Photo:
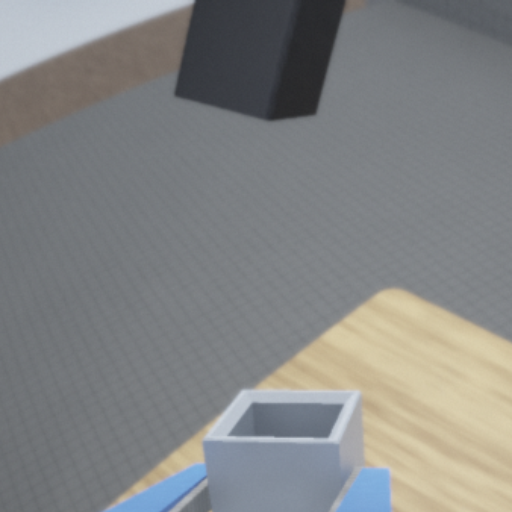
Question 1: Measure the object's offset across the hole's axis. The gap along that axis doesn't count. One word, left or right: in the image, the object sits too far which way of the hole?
left
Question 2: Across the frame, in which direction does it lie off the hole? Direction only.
left
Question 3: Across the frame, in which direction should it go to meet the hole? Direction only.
right
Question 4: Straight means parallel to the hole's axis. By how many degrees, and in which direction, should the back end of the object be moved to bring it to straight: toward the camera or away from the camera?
9.2°, away from the camera
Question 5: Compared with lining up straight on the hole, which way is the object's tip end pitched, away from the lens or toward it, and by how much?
Away from the lens, 9.2°
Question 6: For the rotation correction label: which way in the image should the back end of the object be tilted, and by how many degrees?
Left, 14.0°
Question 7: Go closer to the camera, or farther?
Farther.
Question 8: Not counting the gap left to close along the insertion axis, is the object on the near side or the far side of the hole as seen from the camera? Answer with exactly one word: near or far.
near
